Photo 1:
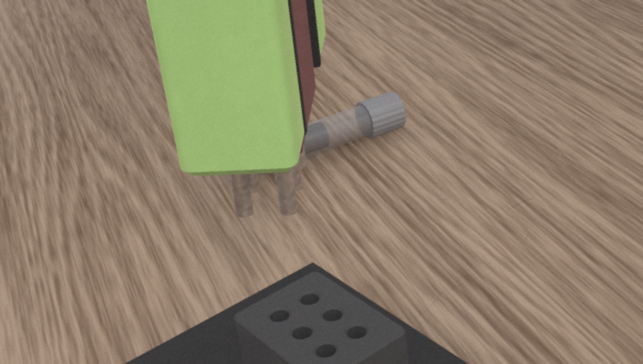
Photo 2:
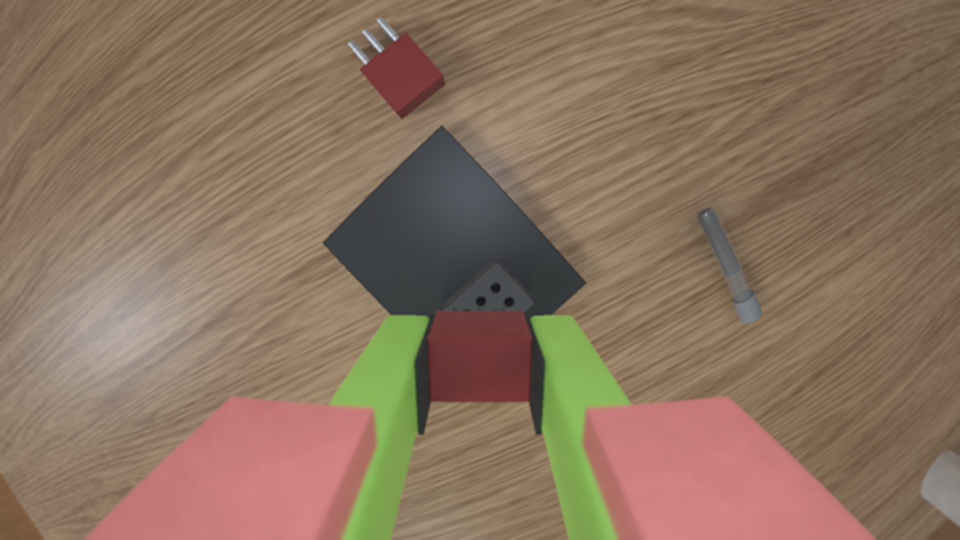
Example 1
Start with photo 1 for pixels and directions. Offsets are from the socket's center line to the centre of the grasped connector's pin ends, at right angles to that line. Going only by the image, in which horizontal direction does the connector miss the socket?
Leftward
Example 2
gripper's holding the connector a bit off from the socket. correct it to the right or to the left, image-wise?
to the right
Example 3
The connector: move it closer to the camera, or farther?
Farther
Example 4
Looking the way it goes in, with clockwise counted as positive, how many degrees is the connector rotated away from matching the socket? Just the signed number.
+42.9
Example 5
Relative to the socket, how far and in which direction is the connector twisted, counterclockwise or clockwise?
It's twisted 42.9° clockwise.
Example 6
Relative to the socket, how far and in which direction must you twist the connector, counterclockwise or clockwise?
Twist it 42.9° counterclockwise.
